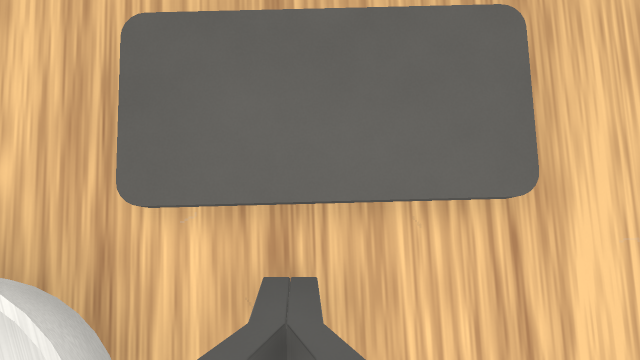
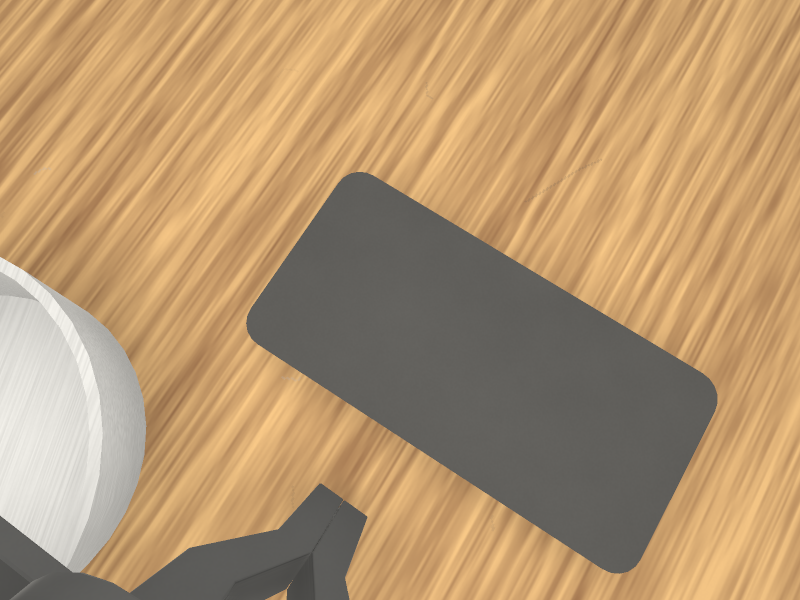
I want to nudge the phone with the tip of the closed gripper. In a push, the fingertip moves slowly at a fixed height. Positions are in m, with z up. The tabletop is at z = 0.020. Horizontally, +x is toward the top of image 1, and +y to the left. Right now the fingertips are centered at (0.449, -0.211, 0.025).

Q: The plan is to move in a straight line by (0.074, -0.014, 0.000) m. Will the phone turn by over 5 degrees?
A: No.

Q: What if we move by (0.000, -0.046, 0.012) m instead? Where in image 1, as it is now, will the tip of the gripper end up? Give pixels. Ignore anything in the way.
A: (427, 303)

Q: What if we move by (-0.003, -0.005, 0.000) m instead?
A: (305, 306)

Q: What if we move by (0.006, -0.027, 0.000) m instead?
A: (366, 281)
